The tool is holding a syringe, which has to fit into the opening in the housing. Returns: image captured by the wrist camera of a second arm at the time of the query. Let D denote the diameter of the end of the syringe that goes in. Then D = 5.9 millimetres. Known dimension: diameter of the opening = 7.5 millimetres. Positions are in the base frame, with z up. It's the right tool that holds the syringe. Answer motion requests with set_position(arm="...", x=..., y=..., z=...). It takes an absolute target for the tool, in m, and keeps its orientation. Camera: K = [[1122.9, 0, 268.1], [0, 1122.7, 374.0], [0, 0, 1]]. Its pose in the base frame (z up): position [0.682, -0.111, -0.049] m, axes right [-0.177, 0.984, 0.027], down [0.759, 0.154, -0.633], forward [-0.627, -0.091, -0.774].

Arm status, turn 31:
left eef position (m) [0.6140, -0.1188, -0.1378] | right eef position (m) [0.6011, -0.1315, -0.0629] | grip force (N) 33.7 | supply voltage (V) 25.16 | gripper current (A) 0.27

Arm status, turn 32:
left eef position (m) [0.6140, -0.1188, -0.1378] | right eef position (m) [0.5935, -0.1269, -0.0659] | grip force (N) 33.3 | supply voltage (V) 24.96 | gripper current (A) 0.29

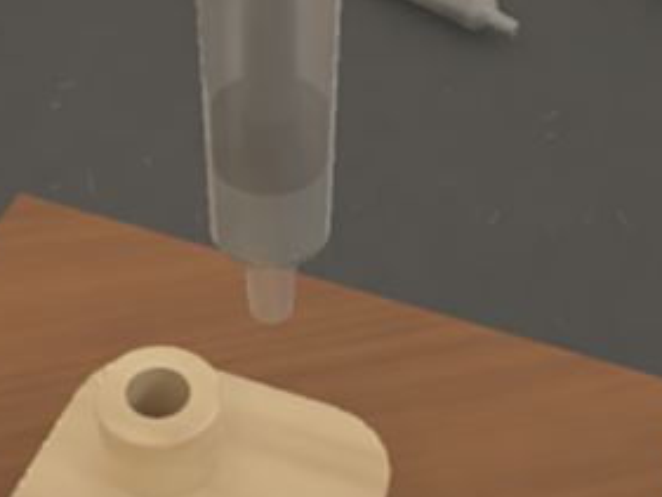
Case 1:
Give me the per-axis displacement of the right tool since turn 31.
[-0.0076, 0.0046, -0.0030]
